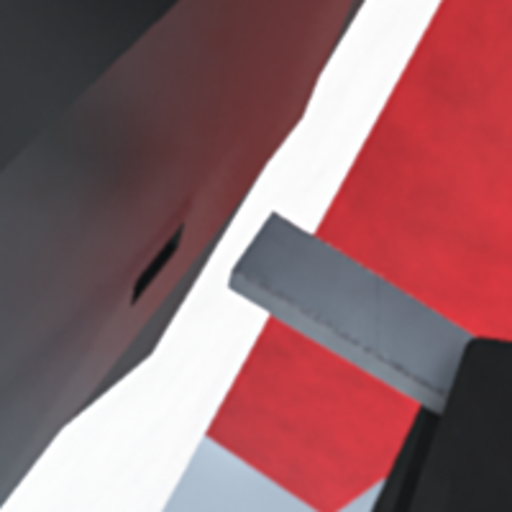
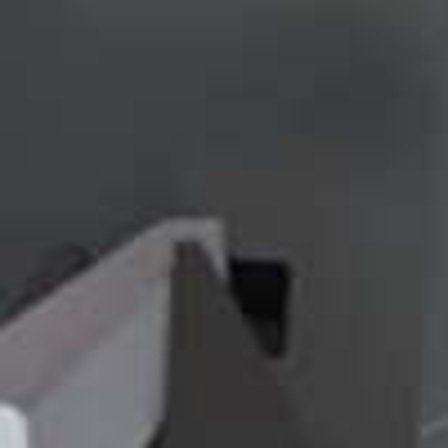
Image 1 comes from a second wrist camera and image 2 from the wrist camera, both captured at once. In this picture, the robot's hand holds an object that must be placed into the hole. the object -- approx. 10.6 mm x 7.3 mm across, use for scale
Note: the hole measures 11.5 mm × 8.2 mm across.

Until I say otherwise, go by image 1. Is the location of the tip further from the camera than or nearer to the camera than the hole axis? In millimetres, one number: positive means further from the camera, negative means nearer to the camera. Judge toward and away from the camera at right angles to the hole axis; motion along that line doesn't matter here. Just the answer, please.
-3.0
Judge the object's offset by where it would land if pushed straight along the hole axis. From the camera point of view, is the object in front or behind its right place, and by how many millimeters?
In front, 3.0 mm
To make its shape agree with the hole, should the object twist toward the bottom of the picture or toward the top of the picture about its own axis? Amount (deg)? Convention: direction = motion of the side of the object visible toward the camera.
6° up
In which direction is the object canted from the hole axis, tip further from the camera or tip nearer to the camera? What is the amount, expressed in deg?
1° further
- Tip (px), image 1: x=249, y=249
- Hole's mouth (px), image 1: x=157, y=264
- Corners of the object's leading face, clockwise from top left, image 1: x=274, y=206, x=266, y=231, x=225, y=290, x=230, y=268
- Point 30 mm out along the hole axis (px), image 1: x=355, y=383
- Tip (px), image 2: x=191, y=268
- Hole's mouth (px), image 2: x=253, y=309
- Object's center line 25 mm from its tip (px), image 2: x=156, y=305
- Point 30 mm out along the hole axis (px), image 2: x=236, y=362
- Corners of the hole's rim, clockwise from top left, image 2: x=219, y=257, x=292, y=260, x=286, y=360, x=215, y=356
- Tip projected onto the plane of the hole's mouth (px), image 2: x=199, y=258
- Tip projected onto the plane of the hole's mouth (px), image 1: x=187, y=210
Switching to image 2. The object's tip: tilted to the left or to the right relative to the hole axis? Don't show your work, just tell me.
Right
